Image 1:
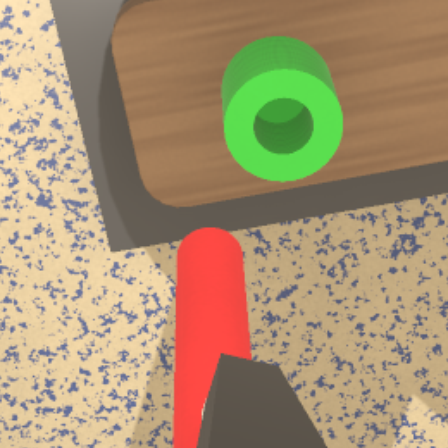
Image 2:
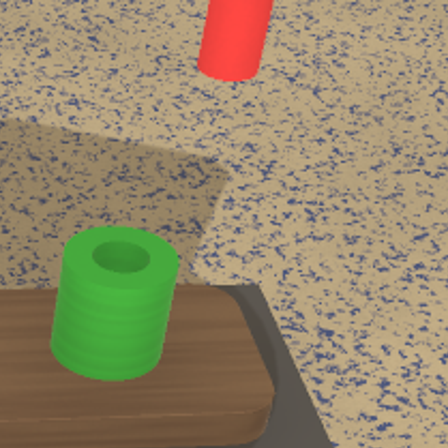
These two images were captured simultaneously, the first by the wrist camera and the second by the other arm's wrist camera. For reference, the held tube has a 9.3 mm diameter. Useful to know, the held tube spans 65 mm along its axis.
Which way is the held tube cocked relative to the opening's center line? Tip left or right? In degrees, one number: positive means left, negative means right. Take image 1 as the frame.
0

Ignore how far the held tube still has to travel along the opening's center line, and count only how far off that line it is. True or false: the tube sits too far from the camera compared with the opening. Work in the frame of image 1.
True

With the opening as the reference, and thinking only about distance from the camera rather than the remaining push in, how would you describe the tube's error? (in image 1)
Further from the camera than the target

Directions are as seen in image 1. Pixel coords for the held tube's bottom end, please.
(209,257)

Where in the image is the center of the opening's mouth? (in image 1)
(283,126)

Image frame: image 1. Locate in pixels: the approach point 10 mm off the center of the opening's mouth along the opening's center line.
(287,149)

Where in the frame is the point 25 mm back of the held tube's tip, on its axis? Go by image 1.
(212,346)

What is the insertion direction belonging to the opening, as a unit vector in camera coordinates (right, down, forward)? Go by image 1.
[0.00, -0.41, 0.91]

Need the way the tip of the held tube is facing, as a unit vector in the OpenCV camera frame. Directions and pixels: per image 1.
[0.00, -0.41, 0.91]

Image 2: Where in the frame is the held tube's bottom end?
(227,67)

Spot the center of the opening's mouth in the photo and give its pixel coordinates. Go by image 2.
(121,256)

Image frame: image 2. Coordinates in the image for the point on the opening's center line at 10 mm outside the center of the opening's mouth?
(130,203)

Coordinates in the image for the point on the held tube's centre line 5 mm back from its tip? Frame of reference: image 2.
(234,36)

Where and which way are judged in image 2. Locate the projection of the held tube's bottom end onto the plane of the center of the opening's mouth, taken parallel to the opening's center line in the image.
(193,233)

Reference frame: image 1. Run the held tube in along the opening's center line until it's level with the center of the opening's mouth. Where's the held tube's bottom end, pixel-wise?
(207,177)
